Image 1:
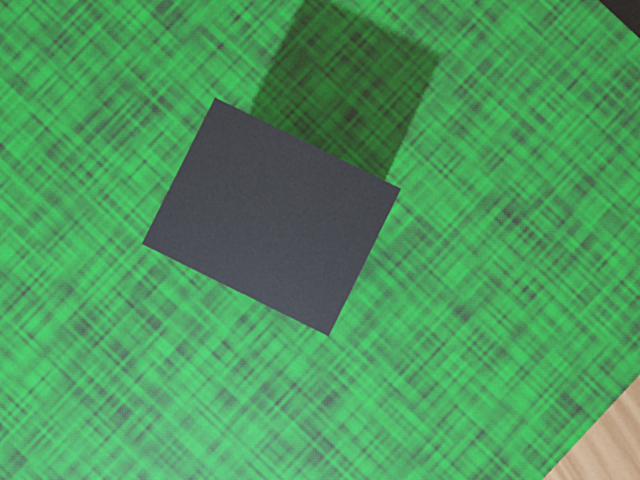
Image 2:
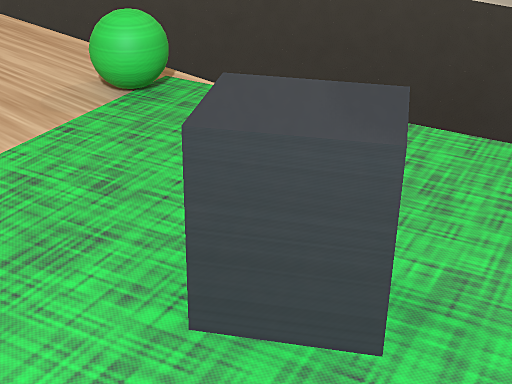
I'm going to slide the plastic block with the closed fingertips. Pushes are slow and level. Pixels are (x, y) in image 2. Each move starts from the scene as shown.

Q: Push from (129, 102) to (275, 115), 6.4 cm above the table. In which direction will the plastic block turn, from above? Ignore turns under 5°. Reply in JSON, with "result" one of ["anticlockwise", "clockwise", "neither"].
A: {"result": "clockwise"}

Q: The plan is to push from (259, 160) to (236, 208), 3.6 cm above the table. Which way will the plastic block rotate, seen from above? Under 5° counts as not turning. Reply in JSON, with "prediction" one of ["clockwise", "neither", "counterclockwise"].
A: {"prediction": "counterclockwise"}

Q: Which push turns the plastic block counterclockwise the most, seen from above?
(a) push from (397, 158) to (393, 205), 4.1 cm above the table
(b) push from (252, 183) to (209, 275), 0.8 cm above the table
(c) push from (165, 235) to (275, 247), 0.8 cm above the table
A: (b)
